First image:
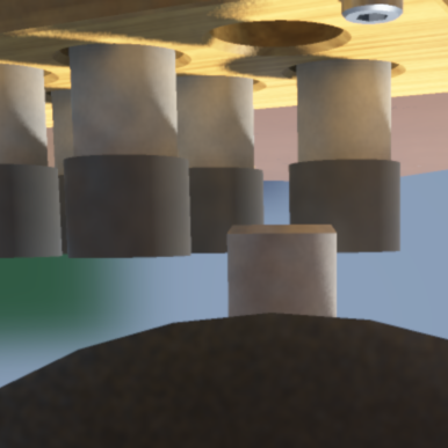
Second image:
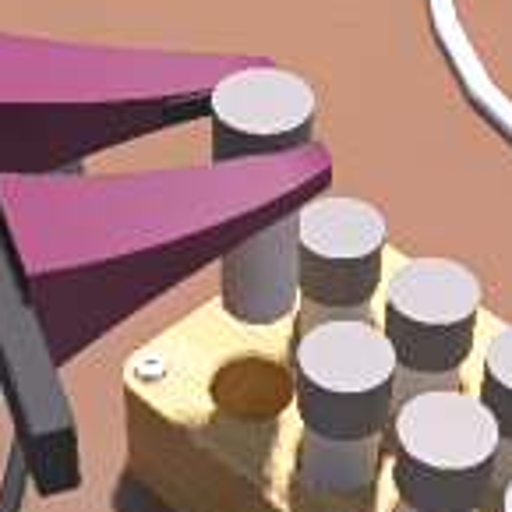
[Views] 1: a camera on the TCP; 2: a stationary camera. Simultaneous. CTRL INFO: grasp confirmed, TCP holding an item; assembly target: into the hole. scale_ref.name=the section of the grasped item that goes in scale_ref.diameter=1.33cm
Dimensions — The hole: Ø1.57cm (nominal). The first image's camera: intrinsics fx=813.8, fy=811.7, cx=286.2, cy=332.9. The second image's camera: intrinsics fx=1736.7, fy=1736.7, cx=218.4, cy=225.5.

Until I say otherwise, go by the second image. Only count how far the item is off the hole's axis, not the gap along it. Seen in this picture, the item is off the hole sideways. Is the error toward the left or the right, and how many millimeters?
Toward the right, 1 mm
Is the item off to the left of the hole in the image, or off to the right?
It's off to the right.
